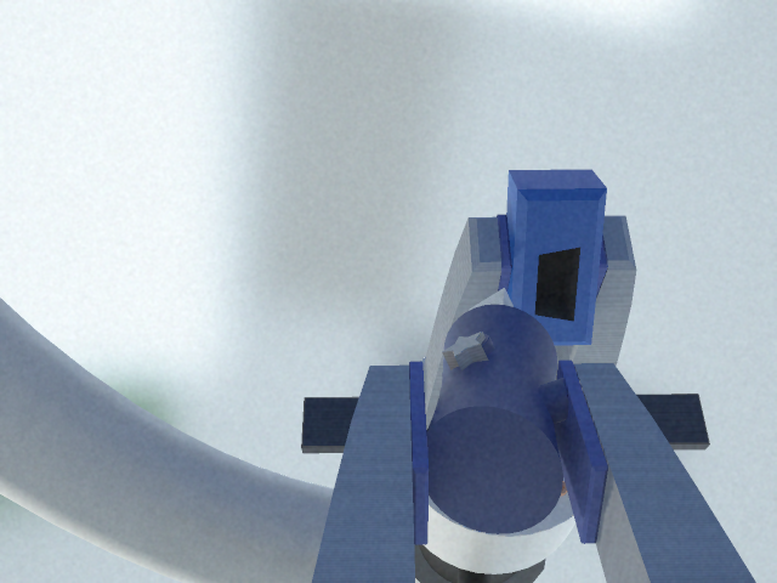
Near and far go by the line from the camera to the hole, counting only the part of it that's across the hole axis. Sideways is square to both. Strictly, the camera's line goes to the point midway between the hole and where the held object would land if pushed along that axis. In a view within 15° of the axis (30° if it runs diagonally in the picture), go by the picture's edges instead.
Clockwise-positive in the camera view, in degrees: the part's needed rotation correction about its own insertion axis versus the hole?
26.1°
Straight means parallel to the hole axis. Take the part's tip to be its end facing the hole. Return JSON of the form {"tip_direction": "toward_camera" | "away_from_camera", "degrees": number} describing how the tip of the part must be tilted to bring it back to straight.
{"tip_direction": "toward_camera", "degrees": 4.5}
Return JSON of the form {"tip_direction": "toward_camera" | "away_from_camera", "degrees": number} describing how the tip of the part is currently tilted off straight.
{"tip_direction": "away_from_camera", "degrees": 4.5}
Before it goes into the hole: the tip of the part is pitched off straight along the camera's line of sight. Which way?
Away from the lens
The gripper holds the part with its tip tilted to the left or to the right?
The tip is tilted to the right.
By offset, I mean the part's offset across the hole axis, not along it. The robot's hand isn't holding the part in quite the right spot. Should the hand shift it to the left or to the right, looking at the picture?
It should shift it to the right.
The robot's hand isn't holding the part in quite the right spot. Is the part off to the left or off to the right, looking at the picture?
It's off to the left.
